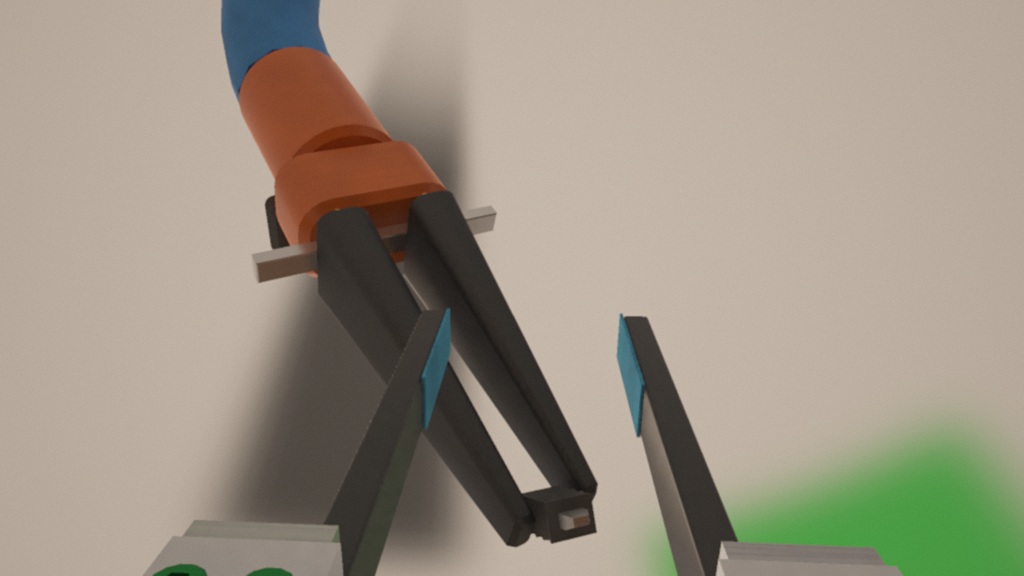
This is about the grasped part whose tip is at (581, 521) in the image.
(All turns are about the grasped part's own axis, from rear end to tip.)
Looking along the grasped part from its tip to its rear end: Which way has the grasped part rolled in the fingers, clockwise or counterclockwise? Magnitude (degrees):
Clockwise, 10.0°
